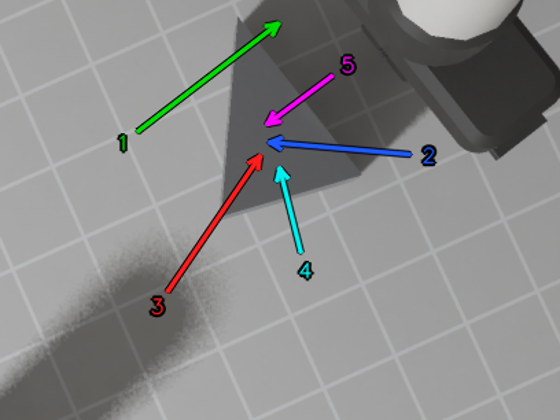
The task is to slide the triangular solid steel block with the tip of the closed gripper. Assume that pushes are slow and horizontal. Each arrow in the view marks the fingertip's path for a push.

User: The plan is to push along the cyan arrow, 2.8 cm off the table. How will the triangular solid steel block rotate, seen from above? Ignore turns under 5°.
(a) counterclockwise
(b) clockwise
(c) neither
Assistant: c
